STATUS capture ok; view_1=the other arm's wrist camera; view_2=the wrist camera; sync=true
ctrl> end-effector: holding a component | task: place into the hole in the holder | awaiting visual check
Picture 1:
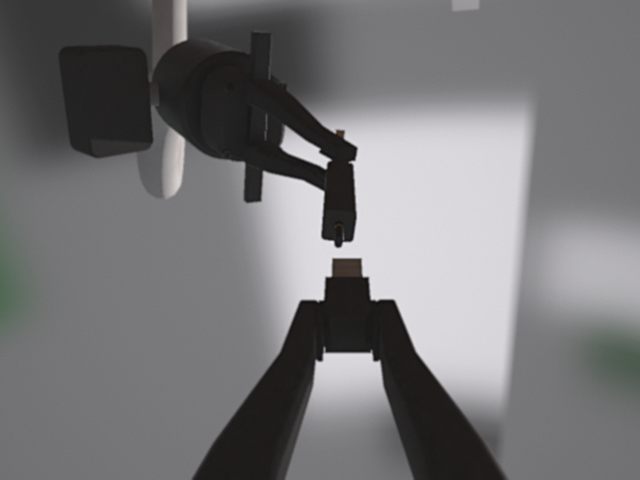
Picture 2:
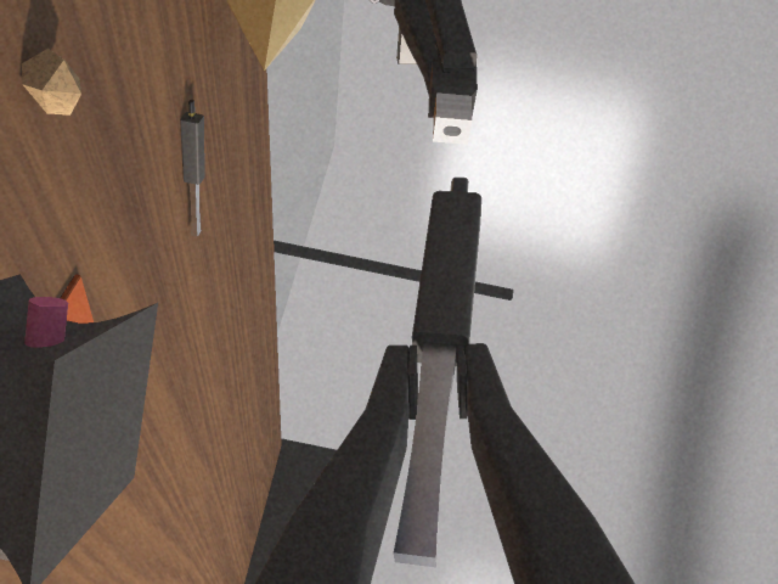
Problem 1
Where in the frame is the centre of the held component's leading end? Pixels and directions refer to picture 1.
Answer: (338, 242)

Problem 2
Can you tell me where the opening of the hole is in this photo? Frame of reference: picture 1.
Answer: (347, 273)

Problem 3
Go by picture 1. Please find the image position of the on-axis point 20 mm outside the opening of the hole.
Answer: (346, 242)

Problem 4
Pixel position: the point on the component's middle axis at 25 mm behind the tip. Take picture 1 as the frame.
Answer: (338, 206)

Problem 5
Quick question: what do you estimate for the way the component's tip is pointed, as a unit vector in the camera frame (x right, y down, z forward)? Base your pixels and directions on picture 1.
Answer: [-0.03, 0.51, -0.86]

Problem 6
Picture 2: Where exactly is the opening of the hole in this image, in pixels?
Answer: (452, 131)

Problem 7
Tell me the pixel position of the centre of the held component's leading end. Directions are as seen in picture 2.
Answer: (460, 180)

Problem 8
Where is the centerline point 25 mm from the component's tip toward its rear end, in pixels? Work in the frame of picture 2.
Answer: (451, 251)

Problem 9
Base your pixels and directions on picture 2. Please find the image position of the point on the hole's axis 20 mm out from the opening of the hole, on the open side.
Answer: (451, 178)

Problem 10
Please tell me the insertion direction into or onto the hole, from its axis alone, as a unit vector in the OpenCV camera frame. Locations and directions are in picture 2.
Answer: [0.06, -0.77, 0.64]

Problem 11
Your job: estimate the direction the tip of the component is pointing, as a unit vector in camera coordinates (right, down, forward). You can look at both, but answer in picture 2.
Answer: [0.14, -0.75, 0.64]

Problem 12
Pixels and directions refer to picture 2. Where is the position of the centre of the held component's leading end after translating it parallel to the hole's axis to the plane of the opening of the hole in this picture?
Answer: (459, 124)

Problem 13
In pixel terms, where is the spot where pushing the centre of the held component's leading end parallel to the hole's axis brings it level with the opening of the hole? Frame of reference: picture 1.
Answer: (338, 279)

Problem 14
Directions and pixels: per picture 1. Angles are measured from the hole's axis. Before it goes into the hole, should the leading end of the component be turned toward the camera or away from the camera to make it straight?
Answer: toward

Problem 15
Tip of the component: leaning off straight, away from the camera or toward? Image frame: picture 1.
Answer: Away

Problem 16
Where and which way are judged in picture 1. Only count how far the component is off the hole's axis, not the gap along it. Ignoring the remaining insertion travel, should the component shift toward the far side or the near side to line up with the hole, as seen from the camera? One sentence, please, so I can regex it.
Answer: It should shift toward the near side.

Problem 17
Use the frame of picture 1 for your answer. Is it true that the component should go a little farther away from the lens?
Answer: No

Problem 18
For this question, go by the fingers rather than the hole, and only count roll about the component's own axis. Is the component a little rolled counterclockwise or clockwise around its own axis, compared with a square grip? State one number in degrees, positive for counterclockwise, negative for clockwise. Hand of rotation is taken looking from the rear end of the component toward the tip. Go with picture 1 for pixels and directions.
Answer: 0
